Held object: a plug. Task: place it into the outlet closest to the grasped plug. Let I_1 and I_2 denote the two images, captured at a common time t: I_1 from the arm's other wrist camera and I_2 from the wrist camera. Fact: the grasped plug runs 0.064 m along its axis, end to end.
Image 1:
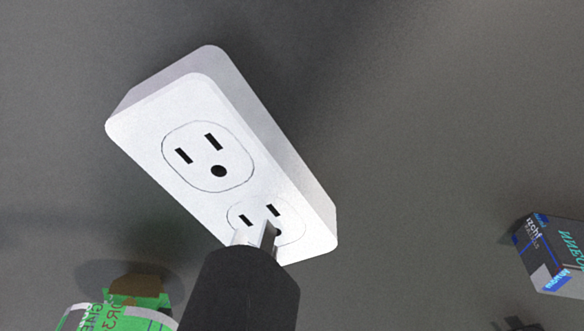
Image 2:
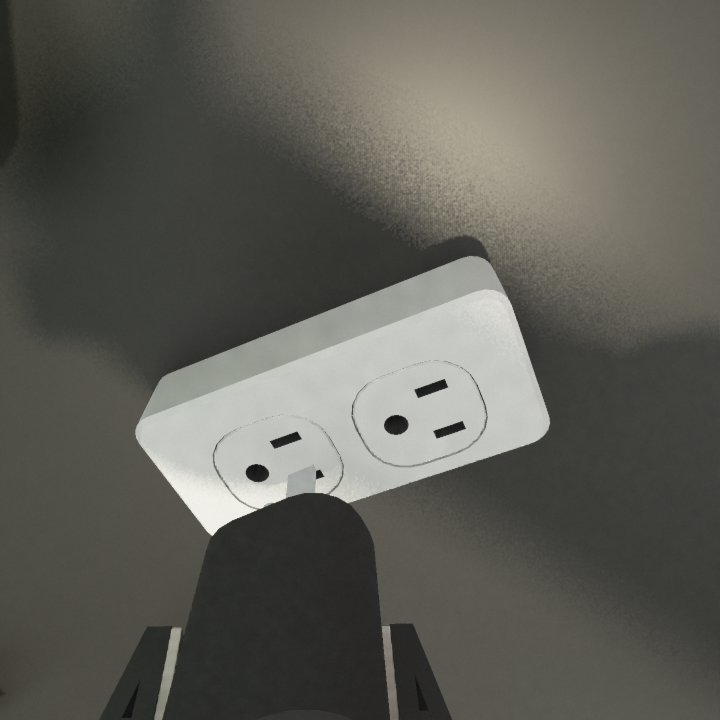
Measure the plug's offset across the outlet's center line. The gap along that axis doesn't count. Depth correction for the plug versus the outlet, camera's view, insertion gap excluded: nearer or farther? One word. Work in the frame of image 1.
farther
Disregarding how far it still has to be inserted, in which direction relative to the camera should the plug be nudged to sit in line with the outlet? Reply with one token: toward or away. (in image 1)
away
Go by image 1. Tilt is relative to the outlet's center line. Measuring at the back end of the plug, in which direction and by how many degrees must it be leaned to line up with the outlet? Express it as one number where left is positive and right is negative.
-6°
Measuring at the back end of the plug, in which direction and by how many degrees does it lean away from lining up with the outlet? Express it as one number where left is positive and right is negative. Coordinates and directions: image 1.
+6°
